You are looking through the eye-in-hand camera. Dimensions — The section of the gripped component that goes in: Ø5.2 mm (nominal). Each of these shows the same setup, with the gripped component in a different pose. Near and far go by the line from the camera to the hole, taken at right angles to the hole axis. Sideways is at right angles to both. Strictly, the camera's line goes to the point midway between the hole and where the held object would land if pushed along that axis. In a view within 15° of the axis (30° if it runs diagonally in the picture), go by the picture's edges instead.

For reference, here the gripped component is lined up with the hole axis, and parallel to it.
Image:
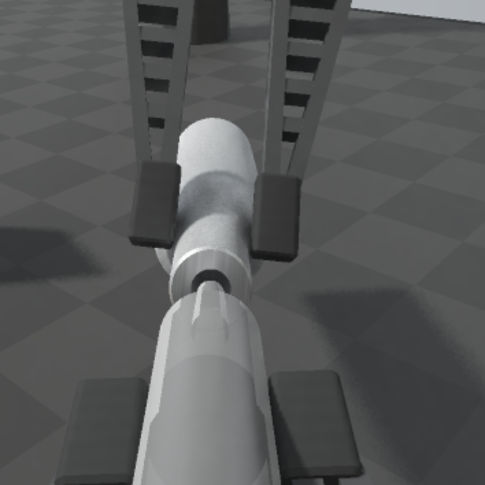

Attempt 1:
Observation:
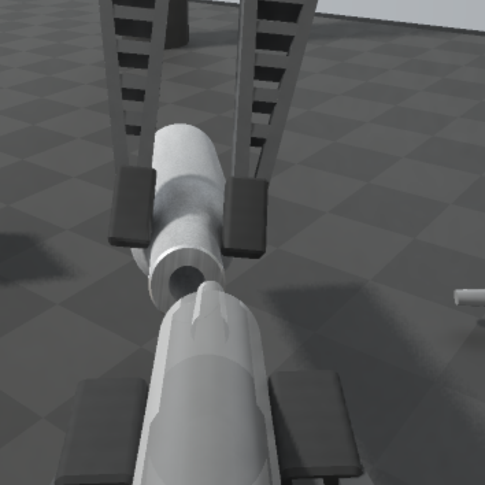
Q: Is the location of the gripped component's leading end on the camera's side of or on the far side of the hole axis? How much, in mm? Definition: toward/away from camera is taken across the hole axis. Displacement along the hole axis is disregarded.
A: camera's side, 2.4 mm
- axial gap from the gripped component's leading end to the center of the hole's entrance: 12.0 mm

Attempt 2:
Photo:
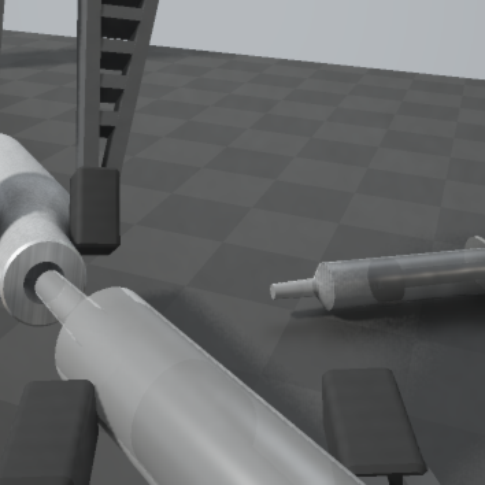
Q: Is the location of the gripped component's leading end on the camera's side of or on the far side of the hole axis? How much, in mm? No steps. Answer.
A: camera's side, 1.1 mm
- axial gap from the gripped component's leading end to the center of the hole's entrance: 4.9 mm

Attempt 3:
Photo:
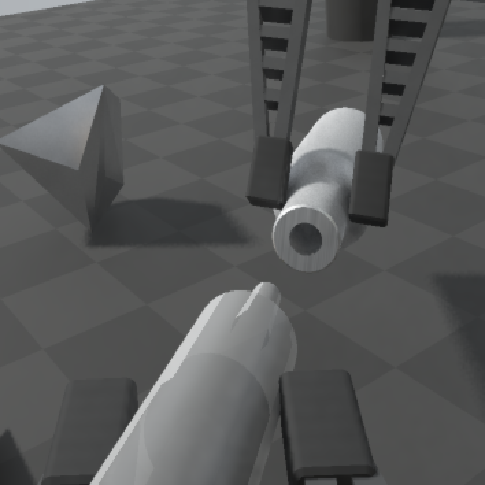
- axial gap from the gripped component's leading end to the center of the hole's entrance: 32.1 mm
